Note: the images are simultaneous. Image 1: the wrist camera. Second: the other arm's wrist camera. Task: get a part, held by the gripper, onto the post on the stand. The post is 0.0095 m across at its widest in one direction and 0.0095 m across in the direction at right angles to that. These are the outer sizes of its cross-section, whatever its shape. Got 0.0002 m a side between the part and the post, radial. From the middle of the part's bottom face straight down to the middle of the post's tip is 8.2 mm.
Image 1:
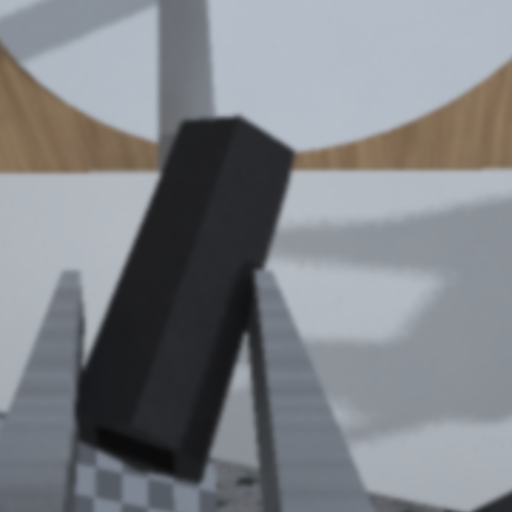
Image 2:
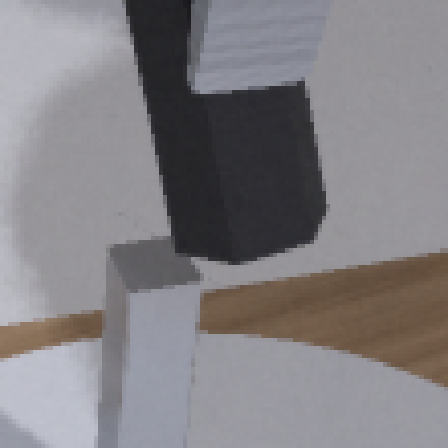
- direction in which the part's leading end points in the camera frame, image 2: [0.23, 0.92, 0.33]
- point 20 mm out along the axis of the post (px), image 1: (190, 257)
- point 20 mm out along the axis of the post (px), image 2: (164, 129)
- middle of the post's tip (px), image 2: (154, 263)
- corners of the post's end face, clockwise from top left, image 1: (157, 134), (217, 133), (215, 173), (158, 173)
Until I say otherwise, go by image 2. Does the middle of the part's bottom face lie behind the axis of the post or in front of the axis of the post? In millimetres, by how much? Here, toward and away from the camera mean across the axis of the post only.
2.8 mm in front
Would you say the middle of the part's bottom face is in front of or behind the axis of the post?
in front
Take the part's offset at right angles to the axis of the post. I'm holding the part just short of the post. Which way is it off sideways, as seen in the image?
Right.
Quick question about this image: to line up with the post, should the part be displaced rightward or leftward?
It should be displaced leftward.
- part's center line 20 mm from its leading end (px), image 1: (195, 271)
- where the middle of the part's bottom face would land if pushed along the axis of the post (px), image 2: (246, 286)
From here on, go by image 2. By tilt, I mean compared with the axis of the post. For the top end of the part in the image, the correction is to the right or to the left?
right
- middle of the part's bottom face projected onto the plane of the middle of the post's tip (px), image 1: (233, 112)
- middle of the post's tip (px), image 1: (187, 154)
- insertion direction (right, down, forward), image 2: [0.02, 0.80, 0.60]
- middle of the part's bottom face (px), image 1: (236, 152)
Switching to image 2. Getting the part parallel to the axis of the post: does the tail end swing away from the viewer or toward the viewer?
toward
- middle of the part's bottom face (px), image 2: (252, 232)
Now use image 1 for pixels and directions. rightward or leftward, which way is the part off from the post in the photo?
rightward
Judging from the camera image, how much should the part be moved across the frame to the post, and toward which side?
7.6 mm toward the left
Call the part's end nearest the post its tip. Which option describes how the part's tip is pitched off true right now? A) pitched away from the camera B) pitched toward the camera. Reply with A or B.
B
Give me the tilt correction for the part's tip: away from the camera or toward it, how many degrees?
Away from the camera, 7°
